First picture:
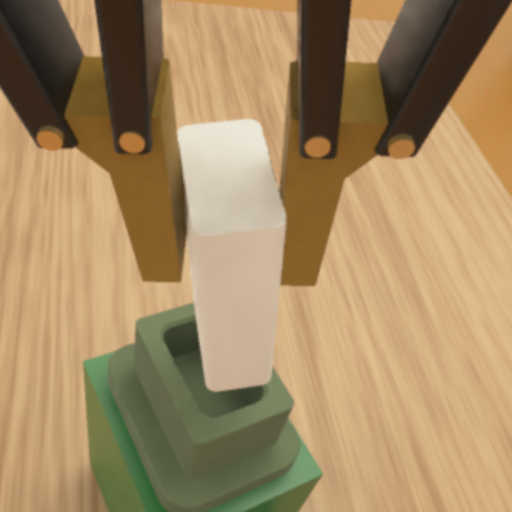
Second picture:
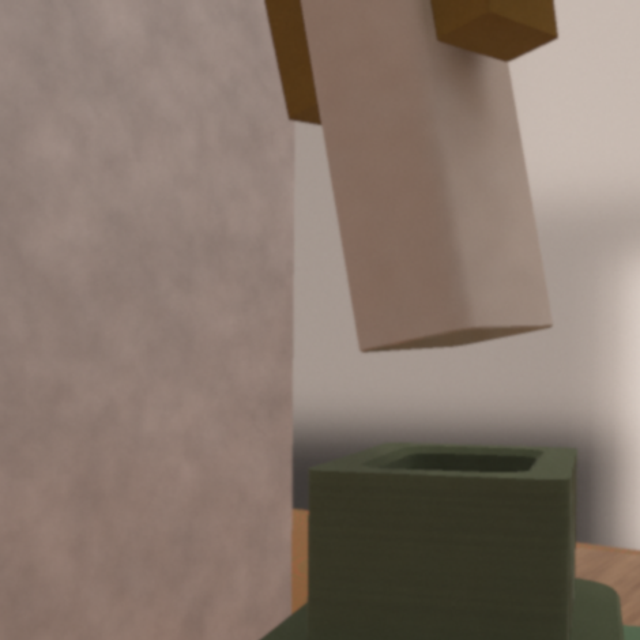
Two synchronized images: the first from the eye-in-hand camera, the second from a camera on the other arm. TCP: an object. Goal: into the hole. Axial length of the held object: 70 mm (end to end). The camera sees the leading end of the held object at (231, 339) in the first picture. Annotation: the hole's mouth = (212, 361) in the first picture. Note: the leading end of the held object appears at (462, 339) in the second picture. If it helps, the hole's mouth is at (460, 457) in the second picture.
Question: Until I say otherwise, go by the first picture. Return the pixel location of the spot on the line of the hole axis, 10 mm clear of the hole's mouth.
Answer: (216, 344)

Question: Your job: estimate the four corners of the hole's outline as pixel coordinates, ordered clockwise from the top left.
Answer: (158, 329), (218, 310), (269, 395), (206, 420)

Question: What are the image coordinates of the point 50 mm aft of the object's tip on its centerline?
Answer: (229, 232)

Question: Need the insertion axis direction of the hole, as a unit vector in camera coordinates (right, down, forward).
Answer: [-0.16, 0.64, 0.75]

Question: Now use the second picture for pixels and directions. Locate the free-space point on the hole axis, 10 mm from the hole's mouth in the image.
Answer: (460, 398)

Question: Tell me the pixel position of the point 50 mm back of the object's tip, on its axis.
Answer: (411, 37)

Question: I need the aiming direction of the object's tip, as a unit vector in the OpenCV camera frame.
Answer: [0.17, 0.99, -0.02]

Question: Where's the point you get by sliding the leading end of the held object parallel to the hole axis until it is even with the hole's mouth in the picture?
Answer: (460, 460)

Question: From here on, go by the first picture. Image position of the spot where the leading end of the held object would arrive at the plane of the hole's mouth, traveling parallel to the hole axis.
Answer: (222, 373)

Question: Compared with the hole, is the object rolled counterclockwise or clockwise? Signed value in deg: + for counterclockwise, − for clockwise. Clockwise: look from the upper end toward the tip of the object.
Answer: -18

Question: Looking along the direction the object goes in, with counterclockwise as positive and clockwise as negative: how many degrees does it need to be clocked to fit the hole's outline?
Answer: 18°

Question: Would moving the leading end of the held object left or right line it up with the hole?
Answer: left

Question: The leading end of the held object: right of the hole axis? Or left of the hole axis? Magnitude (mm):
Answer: right, 4.1 mm

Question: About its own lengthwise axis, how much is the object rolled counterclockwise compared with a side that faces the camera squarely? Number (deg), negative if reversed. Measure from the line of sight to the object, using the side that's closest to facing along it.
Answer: +8

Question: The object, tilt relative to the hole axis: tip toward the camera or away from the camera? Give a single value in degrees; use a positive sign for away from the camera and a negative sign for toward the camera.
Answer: +6

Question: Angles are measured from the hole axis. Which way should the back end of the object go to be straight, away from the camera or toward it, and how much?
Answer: Away from the camera, 6 degrees.

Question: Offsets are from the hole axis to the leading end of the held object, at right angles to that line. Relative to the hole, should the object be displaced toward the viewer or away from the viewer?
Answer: Away from the viewer

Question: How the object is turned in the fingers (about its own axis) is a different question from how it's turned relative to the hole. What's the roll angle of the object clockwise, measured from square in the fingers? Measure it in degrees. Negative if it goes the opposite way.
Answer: -11

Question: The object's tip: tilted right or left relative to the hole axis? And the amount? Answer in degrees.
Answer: right, 8°

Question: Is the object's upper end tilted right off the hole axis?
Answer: no
